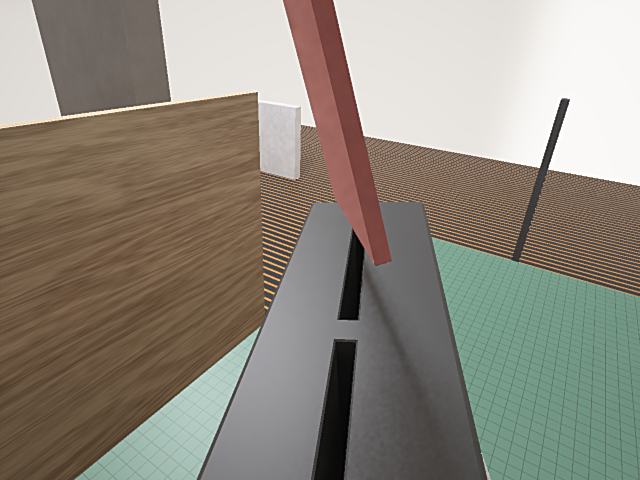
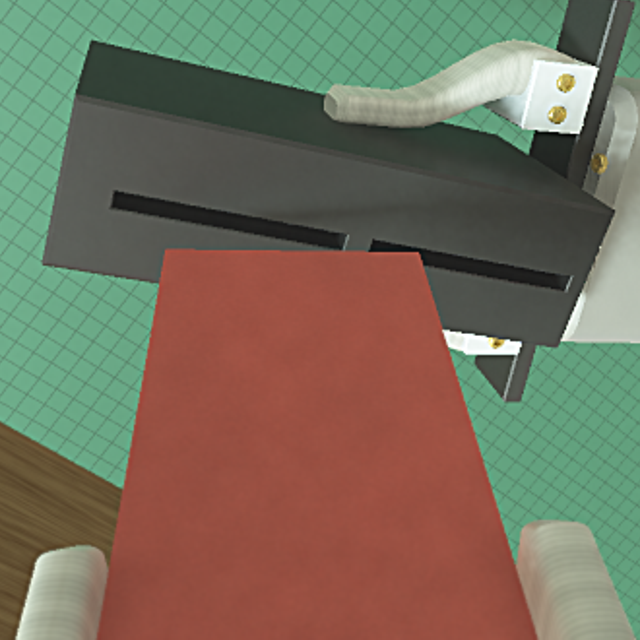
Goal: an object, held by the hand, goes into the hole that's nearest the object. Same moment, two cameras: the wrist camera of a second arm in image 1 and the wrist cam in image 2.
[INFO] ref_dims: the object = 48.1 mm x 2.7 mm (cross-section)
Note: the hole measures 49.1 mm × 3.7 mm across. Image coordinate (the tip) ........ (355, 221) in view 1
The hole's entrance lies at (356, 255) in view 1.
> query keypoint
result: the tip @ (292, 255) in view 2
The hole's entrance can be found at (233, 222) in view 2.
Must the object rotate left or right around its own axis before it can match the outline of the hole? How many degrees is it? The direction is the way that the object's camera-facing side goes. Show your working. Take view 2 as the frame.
Across its tip, its midline runs from (165, 254) to (417, 257)
Matched to the hole, that would run from (168, 227) to (410, 282)
So it's rolled about 15° left
Answer: right, 15°
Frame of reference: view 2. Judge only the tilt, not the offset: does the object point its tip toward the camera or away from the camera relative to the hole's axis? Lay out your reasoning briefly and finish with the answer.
If it were straight, the object would be seen about 28° from end-on
It's seen about 36° from end-on
Its back end leans 36 - 28 = 8° away from the camera, so its tip points toward the camera
Answer: toward
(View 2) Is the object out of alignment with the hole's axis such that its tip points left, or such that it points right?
right
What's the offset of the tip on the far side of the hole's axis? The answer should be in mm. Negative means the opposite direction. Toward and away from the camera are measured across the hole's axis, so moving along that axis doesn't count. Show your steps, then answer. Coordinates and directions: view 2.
View 2: tip at (292, 255), hole at (233, 222)
View 1: tip at (355, 221), hole at (356, 255)
Let g be the gap along the axis, d the offset away from view 2's camera, and s the offset to the right in view 2
s ≈ 8.5 mm
In view 2 it looks 9.5 mm out along the axis: 0.41 g + 0.91 d - 0.06 s = 9.5
In view 1 it looks 7.0 mm out along the axis: 0.87 g - 0.25 d - 0.43 s = 7.0
Solving: g = 13.6 mm, d = 4.9 mm
Answer: 4.9
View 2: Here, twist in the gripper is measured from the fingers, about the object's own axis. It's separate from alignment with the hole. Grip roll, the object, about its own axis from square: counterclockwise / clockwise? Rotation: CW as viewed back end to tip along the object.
clockwise
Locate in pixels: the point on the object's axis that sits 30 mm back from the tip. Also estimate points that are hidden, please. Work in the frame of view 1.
(317, 69)
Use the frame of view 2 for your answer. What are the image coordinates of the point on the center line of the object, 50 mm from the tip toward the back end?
(306, 475)
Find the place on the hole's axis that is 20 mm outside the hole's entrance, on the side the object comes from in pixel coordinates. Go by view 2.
(247, 265)
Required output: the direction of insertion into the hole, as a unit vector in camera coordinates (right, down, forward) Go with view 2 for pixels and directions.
[-0.17, -0.33, 0.93]
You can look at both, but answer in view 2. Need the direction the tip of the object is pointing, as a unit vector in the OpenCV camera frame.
[-0.02, -0.50, 0.87]
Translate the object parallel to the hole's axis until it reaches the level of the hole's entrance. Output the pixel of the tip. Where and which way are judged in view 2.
(279, 227)
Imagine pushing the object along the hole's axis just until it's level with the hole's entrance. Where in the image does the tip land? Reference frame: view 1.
(356, 277)
